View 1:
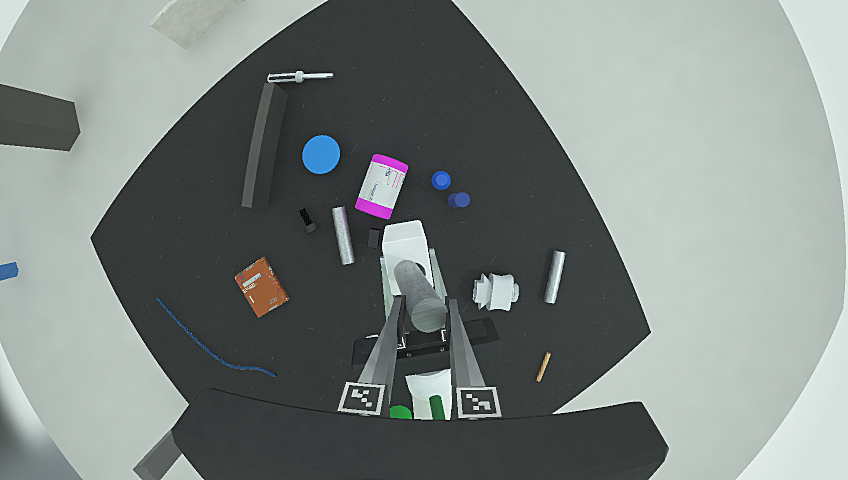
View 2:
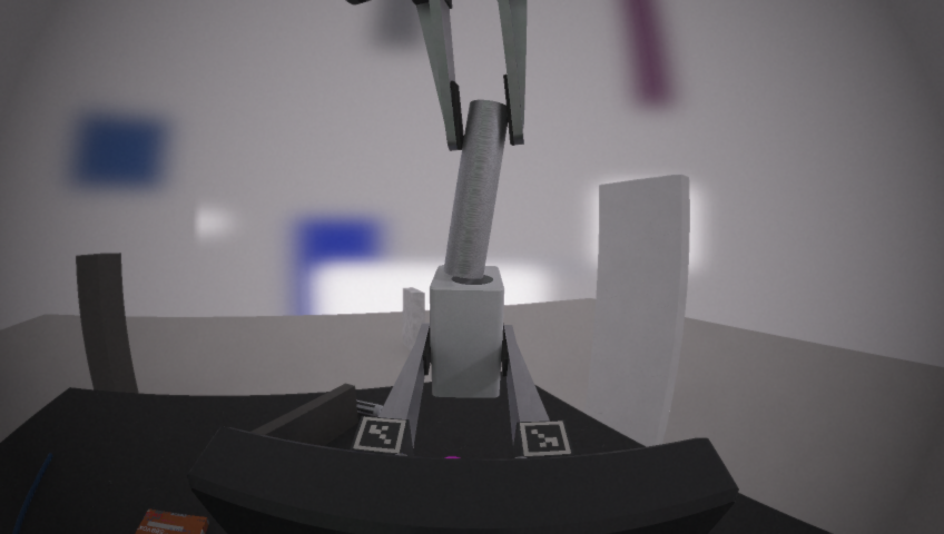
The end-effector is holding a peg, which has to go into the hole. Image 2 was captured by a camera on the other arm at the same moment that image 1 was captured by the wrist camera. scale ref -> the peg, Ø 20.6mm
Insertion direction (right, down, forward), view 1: [-0.07, -0.27, 0.96]
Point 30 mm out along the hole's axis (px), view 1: (414, 289)

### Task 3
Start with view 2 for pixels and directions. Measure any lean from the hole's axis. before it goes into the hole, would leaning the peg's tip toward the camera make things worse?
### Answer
yes

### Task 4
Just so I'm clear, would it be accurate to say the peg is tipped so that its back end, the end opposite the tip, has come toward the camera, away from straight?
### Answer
No

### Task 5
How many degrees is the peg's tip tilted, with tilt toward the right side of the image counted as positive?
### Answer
-8°

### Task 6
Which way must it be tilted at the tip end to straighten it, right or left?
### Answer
right

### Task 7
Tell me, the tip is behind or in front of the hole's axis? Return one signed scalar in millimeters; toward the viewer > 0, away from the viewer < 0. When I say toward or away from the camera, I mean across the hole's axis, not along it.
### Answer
-3.4

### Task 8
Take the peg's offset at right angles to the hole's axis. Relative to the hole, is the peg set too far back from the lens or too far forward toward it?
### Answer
Too far back from the lens, 3.4 mm.
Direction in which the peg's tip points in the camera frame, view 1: [-0.20, -0.18, 0.96]
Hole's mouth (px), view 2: (472, 279)
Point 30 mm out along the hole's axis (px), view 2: (473, 219)
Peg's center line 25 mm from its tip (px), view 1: (411, 281)
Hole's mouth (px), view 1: (412, 274)
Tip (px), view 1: (406, 272)
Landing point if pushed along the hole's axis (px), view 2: (463, 277)
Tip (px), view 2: (463, 273)
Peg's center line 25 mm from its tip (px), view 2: (470, 225)
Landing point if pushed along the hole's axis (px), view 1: (406, 271)

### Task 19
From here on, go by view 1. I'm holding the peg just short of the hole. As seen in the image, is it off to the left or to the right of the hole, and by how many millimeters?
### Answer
To the left, 4.9 mm

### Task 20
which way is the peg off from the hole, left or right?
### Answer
left
